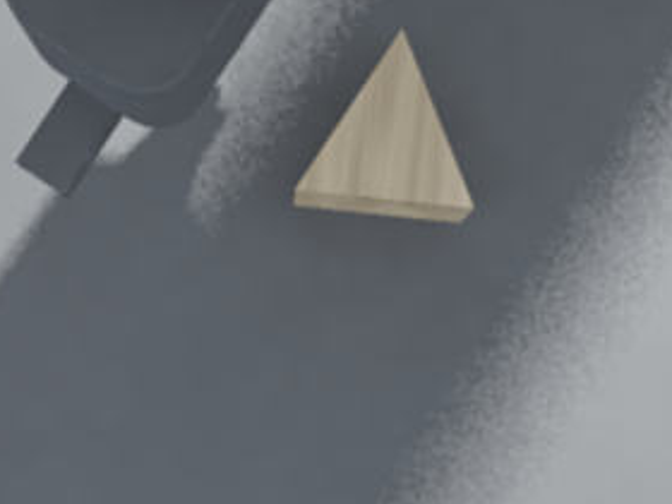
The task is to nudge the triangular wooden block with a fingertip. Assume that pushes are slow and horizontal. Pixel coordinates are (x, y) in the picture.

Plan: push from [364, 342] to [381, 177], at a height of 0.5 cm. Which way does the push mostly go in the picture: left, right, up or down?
up

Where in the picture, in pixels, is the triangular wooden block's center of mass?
[386, 152]

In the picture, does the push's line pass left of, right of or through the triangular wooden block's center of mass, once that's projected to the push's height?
Through it

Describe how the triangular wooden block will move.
It slides along with almost no turn.
